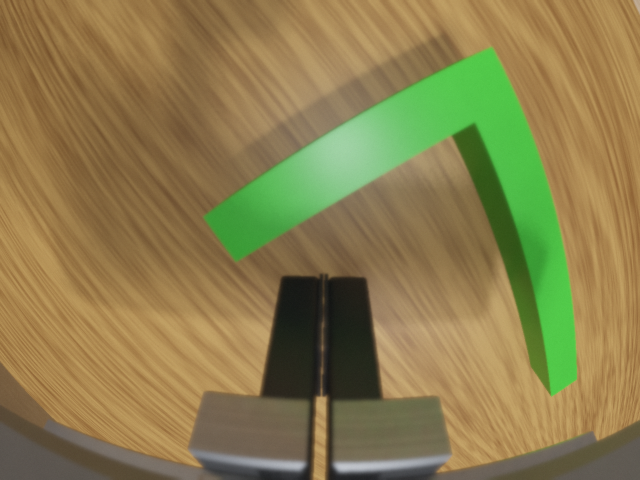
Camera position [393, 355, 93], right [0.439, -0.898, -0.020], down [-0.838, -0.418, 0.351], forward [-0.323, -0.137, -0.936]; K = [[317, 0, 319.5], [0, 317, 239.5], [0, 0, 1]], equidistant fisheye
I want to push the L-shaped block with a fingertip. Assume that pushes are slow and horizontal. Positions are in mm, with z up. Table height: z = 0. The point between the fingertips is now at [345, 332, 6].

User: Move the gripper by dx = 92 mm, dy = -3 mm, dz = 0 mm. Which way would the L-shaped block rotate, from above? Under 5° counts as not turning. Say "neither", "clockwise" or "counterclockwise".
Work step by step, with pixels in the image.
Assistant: The push goes from [323, 302] to [475, 43].
In the image, it goes mostly up.
The center of mass is at [482, 232]. Projected to the push's height, it's at [476, 227].
The push's line passes left of the center of mass.
Pushing up, left of the center of mass, turns it clockwise.
Answer: clockwise

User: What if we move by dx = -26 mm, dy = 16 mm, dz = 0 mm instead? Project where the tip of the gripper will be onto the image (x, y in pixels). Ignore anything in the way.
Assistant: [250, 339]
